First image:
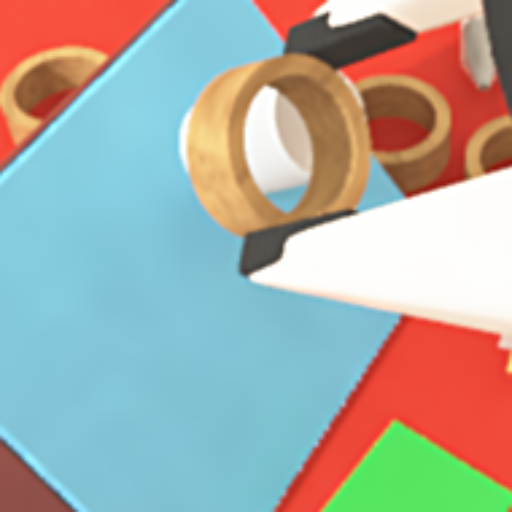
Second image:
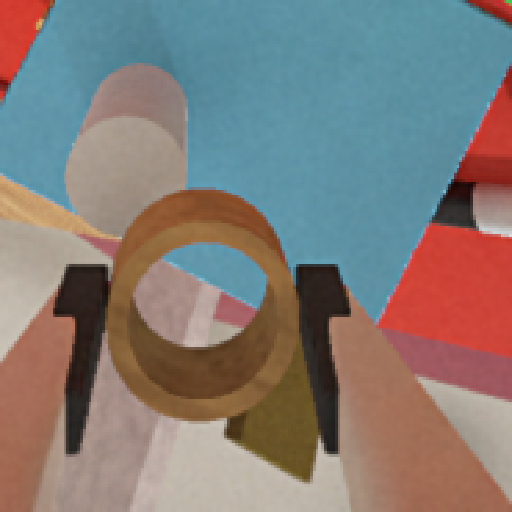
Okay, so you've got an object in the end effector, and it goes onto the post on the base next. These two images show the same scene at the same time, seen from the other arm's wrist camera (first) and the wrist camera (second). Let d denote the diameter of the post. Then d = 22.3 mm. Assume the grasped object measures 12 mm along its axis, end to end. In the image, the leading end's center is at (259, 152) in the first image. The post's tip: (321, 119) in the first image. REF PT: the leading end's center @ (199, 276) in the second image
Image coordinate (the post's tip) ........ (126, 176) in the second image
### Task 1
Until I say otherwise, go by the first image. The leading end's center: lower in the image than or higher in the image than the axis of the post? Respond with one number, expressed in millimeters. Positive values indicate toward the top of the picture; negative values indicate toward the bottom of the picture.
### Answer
-2.7
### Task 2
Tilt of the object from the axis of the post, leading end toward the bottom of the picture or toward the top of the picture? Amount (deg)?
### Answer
Up, 3°
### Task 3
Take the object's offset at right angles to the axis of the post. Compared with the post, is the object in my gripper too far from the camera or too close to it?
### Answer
It's too close to the camera.
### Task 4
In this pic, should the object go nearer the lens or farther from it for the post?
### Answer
Farther
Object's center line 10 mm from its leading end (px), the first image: (295, 146)
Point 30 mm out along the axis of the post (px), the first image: (430, 87)
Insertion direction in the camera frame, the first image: [-0.67, 0.17, 0.72]
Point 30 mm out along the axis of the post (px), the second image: (104, 279)
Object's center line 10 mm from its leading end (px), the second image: (202, 312)
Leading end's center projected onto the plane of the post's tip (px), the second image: (199, 259)
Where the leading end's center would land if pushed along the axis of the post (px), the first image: (242, 157)
